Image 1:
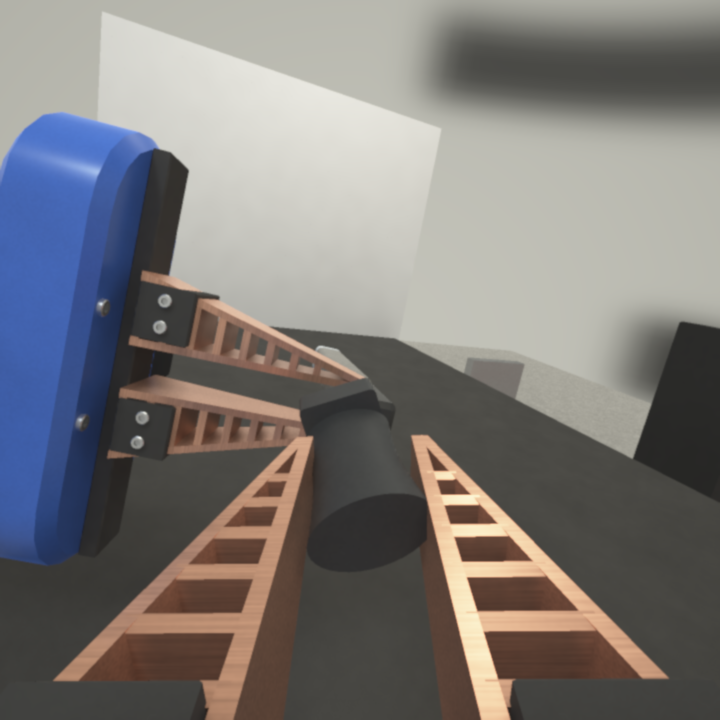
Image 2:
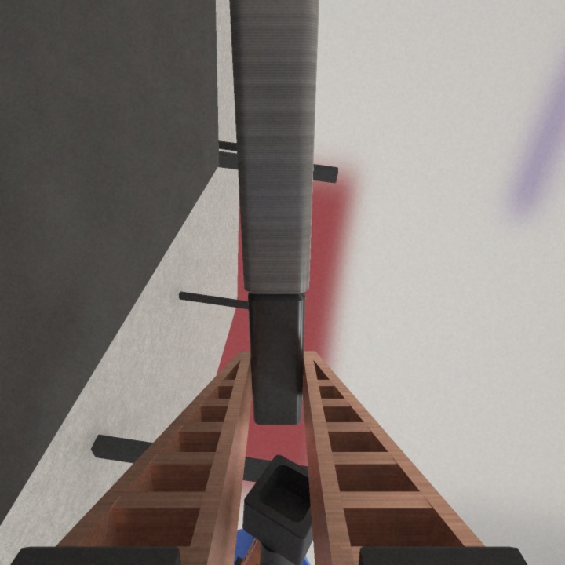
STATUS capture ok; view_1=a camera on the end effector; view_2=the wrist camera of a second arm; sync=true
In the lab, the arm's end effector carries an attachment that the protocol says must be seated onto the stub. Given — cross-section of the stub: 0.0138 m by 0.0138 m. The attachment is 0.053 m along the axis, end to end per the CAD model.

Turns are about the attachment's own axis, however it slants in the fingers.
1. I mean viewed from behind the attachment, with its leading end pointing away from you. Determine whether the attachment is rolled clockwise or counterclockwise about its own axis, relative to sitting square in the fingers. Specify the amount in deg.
counterclockwise, 14 deg

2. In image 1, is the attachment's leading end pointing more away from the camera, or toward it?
away

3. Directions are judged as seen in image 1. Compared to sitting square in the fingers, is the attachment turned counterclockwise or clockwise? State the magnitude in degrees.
counterclockwise, 14 deg

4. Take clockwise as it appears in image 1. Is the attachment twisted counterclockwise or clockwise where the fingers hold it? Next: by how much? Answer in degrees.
counterclockwise, 14 deg
